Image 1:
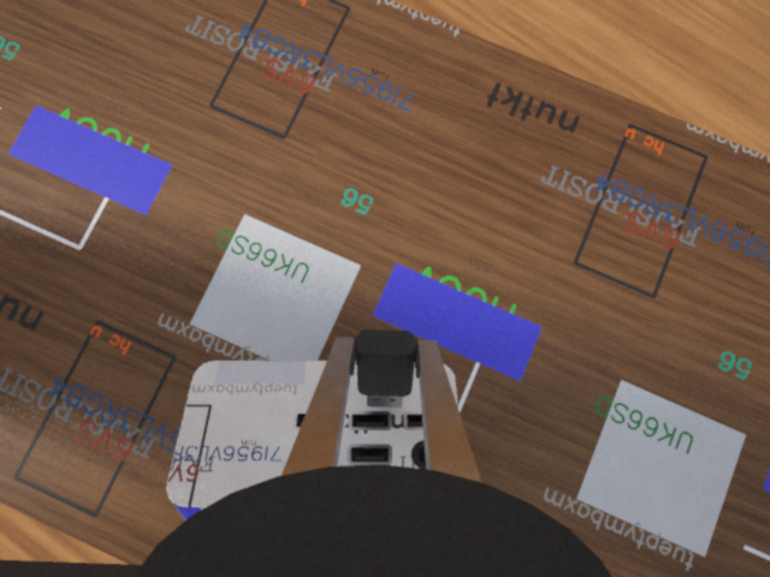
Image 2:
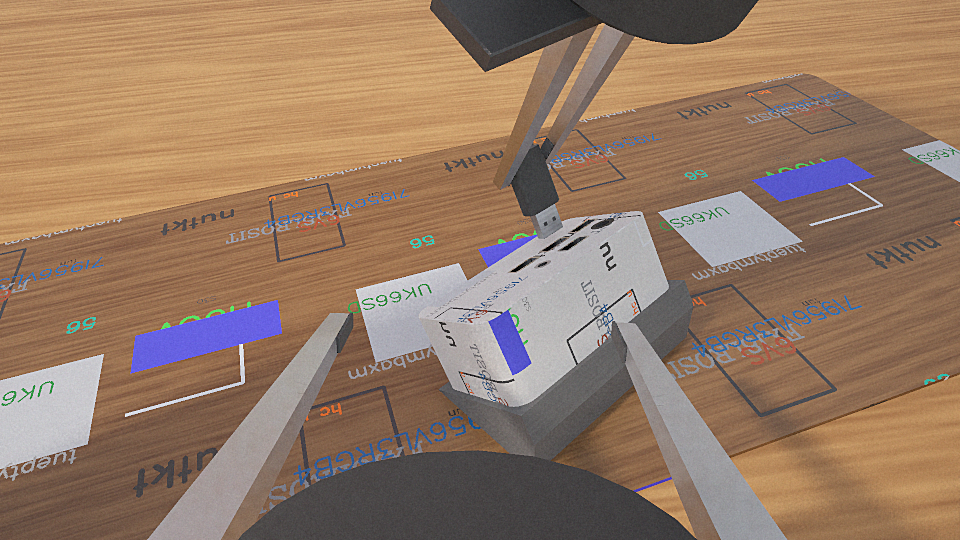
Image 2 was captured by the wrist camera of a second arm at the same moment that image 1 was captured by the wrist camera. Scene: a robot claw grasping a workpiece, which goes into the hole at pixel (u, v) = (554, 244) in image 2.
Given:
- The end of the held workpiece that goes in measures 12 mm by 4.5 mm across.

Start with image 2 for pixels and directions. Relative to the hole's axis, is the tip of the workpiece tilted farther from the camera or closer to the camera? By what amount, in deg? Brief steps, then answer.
If it were straight, the workpiece would be seen about 76° from end-on
It's seen about 73° from end-on
Its tail end leans 76 - 73 = 3° closer to the camera, so its tip points farther from the camera
=> 3° farther
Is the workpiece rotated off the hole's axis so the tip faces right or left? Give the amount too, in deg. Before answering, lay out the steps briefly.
Tip at (550, 233)
30 mm back along its center line: (527, 170)
If it were straight, that would be at (525, 170)
The difference has a component of 1.9 px right
At about 2.35 px/mm, that's 1.9 / 2.35 = 0.8 mm
Its tail end leans asin(0.8 / 30) = 2° that way, so its tip points left
=> 2° left
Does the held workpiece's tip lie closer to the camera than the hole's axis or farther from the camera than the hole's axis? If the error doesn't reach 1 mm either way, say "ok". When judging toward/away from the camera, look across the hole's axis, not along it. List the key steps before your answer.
Image 2: tip at (550, 233), hole at (554, 244)
Image 1: tip at (384, 401), hole at (370, 420)
Let g be the gap along the axis, d the offset away from image 2's camera, and s the offset to the right in image 2
s ≈ 0.5 mm
In image 2 it looks 5.3 mm out along the axis: 0.96 g + 0.26 d = 5.3
In image 1 it looks 5.0 mm across the axis (right is positive): 0.63 d + 0.78 s = 5.0
Solving: g = 3.5 mm, d = 7.3 mm
=> Farther
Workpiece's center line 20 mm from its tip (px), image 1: (385, 372)
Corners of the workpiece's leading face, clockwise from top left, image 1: (367, 394), (402, 395), (402, 407), (366, 406)
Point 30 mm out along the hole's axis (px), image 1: (369, 373)
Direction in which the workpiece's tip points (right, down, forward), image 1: [-0.01, 0.60, 0.80]
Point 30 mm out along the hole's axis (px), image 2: (528, 180)
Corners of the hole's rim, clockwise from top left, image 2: (540, 251), (560, 238), (568, 237), (548, 251)
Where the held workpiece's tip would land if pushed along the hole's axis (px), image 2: (553, 240)
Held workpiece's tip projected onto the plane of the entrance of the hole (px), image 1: (384, 406)
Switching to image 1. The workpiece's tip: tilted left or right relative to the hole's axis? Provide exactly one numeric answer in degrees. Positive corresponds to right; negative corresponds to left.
0
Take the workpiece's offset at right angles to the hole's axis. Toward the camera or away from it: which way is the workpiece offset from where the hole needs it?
Away
